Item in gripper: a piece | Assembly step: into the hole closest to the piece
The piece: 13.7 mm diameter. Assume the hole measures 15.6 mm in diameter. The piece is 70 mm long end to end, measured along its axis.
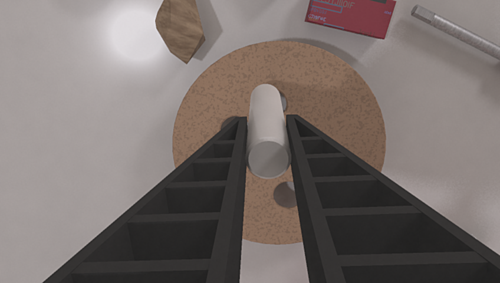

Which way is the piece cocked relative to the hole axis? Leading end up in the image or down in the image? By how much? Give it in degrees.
Up, 5°
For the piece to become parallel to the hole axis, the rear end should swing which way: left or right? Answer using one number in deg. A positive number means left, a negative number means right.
0
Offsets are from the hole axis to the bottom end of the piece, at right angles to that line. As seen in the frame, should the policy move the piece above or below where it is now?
Below
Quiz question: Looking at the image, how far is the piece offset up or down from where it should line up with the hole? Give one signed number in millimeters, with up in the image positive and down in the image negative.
+5 mm
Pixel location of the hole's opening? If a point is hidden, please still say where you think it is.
(270, 105)
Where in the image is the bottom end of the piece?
(265, 98)
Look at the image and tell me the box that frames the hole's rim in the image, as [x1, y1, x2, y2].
[254, 89, 286, 120]
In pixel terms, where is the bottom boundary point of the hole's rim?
(270, 120)
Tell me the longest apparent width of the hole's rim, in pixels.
32 px
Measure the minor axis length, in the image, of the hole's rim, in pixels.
31 px
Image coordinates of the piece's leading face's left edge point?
(252, 98)
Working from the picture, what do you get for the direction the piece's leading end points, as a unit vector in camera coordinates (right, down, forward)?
[0.03, -0.36, 0.93]
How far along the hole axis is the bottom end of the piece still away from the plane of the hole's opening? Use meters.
Can't tell exactly when looking along the axis: about 0.003 to 0.023 m. A look from the side would settle it.
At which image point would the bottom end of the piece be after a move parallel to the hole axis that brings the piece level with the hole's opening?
(265, 94)
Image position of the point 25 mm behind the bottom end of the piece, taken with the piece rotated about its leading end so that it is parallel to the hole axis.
(265, 109)
